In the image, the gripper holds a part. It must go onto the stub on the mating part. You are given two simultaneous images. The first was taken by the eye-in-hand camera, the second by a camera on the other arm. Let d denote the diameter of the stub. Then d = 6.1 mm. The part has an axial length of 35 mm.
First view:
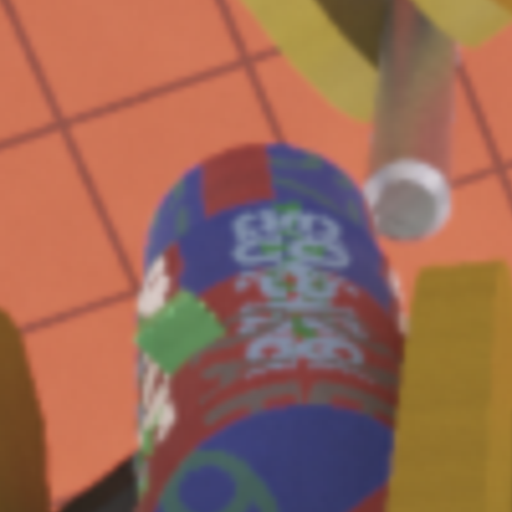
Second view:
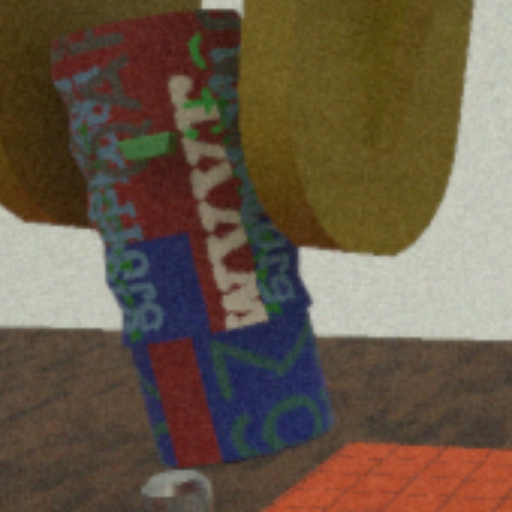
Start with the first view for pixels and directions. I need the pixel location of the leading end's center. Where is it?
(261, 247)

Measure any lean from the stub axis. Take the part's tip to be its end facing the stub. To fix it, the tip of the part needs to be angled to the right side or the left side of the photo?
It needs to be angled to the right side.

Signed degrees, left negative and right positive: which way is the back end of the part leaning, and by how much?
+8°

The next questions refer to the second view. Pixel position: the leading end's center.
(249, 444)

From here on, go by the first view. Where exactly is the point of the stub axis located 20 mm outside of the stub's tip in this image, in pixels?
(393, 351)

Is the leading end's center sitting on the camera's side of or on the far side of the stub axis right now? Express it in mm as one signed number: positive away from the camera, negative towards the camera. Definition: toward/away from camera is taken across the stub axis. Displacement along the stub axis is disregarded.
2.2

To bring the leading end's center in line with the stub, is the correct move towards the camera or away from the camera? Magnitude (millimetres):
towards, 2.2 mm

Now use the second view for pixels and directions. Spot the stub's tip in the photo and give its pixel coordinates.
(174, 477)

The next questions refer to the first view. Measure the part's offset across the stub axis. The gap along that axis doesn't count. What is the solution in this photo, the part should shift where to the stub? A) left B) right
B

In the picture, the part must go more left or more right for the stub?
More right

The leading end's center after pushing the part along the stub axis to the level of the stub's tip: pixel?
(266, 222)

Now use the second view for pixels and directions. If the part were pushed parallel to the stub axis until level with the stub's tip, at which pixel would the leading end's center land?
(254, 486)

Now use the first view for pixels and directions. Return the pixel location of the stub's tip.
(405, 208)

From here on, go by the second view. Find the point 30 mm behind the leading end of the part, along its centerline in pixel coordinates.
(162, 92)

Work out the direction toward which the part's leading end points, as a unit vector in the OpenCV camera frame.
[0.19, 0.96, 0.21]

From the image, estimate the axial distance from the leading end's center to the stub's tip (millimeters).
3.8 mm

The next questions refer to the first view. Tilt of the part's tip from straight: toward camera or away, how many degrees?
Away, 2°

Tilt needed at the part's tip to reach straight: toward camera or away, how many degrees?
Toward, 2°

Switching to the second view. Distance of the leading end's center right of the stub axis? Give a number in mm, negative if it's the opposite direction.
6.7

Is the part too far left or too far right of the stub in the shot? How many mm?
Right, 6.7 mm
